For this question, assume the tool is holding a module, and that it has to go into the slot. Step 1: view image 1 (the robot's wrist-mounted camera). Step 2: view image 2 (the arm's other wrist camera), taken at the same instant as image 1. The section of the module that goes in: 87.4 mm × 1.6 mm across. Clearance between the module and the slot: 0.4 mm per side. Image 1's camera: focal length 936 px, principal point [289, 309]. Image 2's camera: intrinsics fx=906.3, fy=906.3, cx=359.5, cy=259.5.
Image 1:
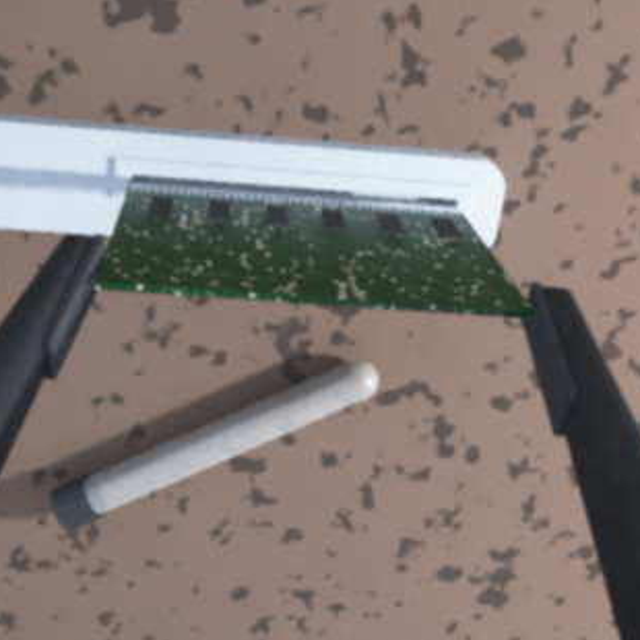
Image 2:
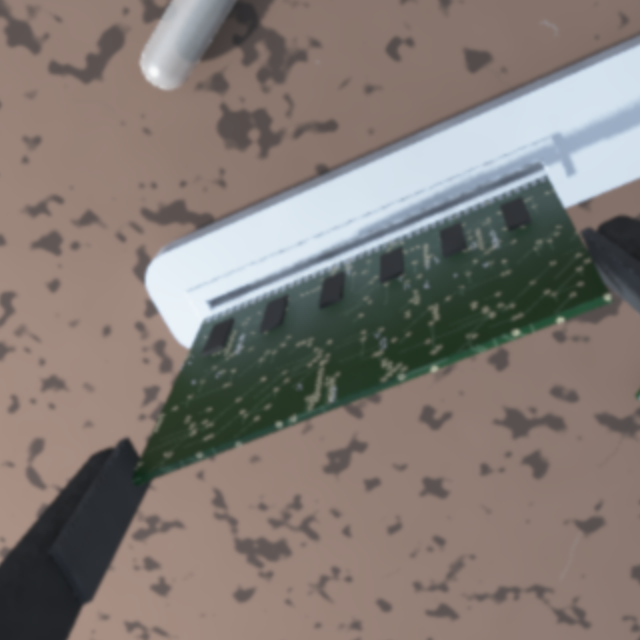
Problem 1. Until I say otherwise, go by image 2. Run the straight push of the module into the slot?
Yes. It's lined up and straight, so slide it straight in.
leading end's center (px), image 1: [297, 201]
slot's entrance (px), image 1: [296, 192]
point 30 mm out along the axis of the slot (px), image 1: [305, 229]
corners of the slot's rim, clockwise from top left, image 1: [135, 175], [452, 199], [450, 208], [135, 184]
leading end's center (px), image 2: [369, 251]
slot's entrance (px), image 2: [370, 238]
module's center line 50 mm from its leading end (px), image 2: [361, 354]
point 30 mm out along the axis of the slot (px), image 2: [365, 289]
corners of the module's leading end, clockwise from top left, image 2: [210, 315], [537, 177], [540, 183], [214, 320]
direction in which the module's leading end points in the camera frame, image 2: [0.04, -0.38, 0.93]
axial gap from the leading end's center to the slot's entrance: 8.9 mm
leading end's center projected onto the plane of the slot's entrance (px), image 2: [370, 238]
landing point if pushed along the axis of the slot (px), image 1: [295, 191]
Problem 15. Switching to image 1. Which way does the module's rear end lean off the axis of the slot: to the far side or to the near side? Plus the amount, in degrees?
0°
